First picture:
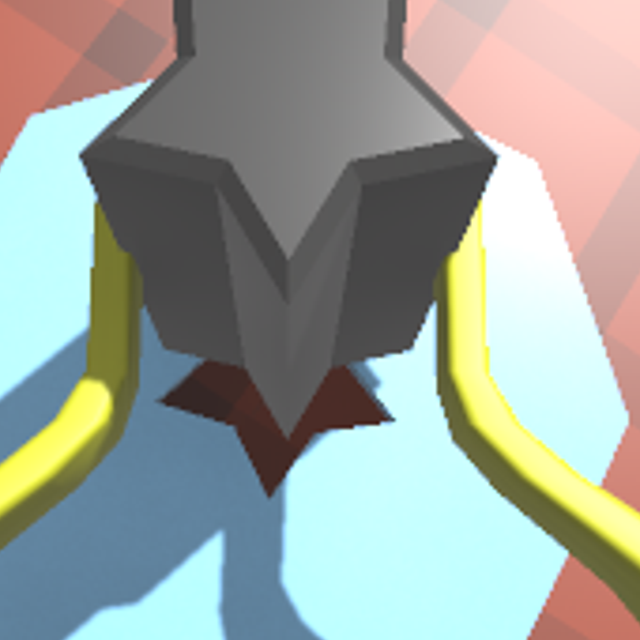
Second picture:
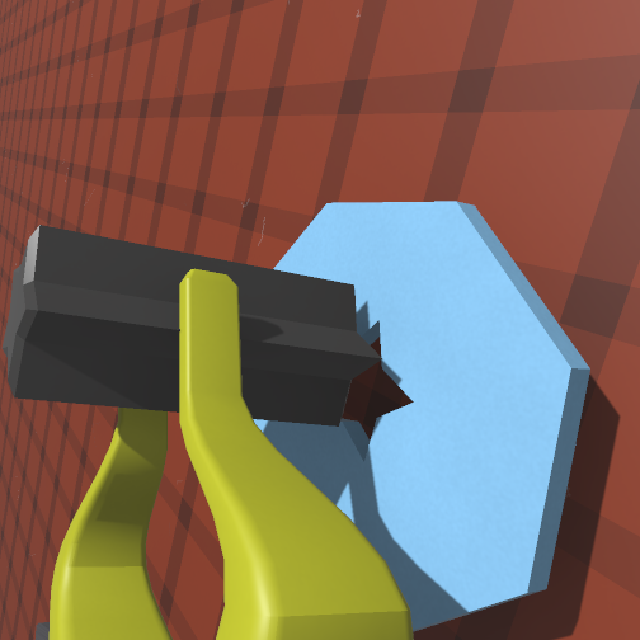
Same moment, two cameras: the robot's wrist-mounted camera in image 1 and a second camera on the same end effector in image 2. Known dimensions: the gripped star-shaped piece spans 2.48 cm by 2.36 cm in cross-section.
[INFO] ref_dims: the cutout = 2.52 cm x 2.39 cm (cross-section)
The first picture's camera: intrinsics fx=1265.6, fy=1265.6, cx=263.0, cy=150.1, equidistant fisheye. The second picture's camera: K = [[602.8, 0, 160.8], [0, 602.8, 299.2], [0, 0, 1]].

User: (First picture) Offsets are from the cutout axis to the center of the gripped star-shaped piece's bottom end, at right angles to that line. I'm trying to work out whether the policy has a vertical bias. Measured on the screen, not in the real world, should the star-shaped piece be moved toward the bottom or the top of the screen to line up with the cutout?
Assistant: Bottom

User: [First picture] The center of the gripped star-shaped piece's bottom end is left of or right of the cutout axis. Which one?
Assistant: Right

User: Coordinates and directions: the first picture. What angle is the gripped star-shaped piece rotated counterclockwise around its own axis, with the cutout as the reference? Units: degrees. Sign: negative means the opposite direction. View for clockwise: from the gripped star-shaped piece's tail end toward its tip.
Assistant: 3.9

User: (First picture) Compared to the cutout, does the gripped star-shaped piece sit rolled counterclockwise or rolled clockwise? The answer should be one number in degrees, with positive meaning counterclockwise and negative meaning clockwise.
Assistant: 3.9

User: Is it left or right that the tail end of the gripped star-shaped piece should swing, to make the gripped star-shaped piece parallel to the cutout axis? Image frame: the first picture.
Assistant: Right

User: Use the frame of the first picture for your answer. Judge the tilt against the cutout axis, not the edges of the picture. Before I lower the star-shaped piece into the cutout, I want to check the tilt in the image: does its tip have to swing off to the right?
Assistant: No

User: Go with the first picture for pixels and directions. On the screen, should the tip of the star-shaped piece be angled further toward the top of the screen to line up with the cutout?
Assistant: Yes

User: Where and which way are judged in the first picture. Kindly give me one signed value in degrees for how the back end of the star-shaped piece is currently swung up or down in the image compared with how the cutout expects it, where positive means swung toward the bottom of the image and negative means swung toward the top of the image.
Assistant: -5.1°

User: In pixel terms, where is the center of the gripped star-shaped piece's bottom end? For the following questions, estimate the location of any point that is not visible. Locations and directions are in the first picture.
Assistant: (288, 314)

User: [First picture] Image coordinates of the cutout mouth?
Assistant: (279, 373)

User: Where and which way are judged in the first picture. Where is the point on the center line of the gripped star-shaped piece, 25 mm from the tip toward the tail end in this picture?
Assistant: (288, 244)

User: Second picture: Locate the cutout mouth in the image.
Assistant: (354, 386)

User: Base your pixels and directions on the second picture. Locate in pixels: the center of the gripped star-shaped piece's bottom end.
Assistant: (337, 354)

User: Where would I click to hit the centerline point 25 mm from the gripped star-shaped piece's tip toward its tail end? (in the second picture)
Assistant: (214, 337)

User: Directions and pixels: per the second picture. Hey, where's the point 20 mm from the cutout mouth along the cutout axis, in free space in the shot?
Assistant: (263, 384)

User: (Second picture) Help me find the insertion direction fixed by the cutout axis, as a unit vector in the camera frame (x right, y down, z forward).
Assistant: [0.90, 0.08, 0.43]

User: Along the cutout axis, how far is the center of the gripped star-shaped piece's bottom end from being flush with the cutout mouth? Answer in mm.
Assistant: 3 mm

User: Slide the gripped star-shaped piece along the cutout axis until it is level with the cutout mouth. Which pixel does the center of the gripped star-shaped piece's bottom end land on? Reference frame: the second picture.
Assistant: (352, 355)

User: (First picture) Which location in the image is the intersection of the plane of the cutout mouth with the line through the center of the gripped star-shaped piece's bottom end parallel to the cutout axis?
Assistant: (286, 319)
